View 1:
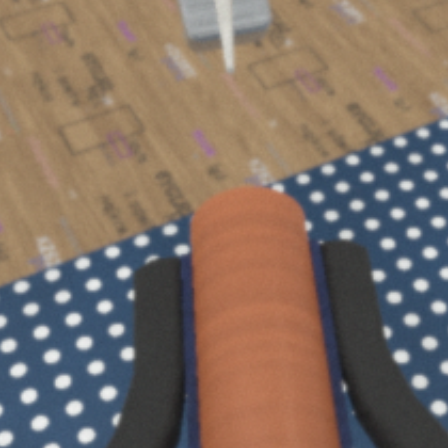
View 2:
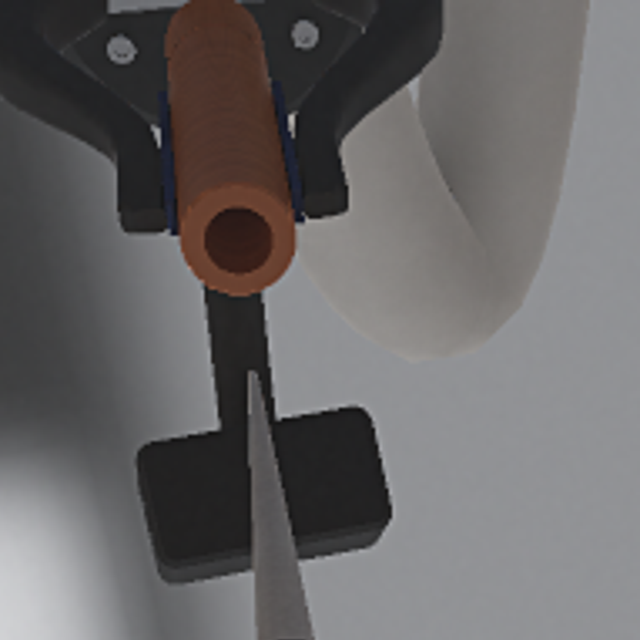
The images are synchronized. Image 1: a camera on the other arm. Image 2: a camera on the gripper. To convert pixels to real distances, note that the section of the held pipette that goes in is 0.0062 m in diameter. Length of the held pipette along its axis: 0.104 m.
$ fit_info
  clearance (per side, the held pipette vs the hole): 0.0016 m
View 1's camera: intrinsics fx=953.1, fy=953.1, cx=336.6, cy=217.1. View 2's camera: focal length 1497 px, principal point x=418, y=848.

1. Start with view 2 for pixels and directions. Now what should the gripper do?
It's lined up and straight, so push it straight in.
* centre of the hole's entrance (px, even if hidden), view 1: x=248, y=224
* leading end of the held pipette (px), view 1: x=230, y=70
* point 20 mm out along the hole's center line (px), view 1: x=238, y=127
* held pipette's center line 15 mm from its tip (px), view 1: x=224, y=15
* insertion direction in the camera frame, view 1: [0.14, 0.74, -0.66]
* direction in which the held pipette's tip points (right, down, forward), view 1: [0.14, 0.74, -0.66]
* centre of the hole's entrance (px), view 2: x=238, y=241
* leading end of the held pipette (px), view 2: x=252, y=375
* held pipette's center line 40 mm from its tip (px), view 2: x=278, y=581
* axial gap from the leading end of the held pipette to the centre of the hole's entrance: 33 mm
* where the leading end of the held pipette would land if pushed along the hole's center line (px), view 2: x=236, y=242
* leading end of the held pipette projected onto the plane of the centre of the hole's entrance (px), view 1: x=245, y=223
